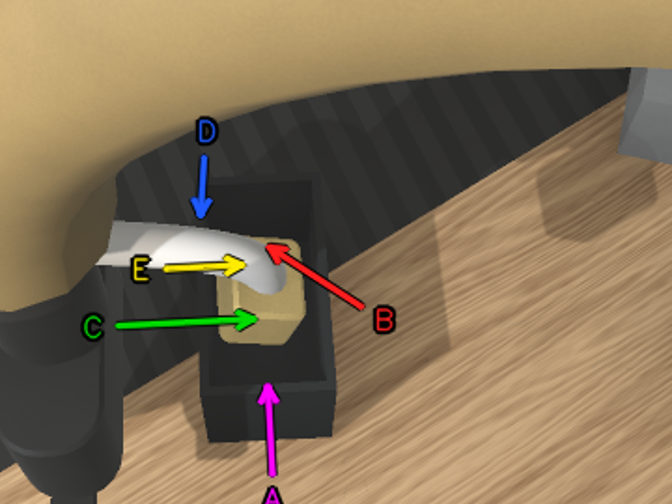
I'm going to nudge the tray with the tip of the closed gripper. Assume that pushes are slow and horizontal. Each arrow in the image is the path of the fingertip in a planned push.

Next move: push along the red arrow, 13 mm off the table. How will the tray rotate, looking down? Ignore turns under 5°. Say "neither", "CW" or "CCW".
CCW

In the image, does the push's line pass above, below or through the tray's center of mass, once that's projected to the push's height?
Above it

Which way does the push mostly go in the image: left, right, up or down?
left

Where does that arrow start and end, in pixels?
From (361, 306) to (269, 247)
